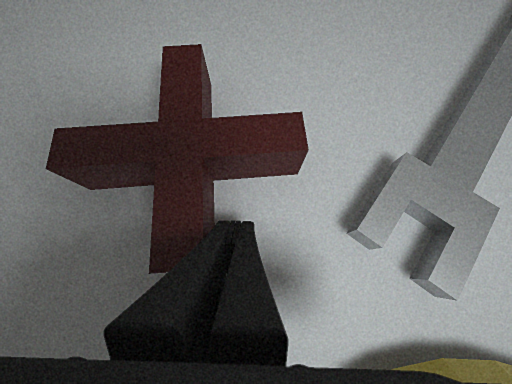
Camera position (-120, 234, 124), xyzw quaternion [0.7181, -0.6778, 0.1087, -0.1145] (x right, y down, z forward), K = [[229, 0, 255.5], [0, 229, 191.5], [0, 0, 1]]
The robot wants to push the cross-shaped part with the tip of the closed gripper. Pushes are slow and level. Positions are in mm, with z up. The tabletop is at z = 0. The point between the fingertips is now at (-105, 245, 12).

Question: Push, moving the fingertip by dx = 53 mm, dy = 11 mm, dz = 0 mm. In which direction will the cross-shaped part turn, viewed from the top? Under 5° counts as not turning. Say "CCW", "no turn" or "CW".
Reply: CCW
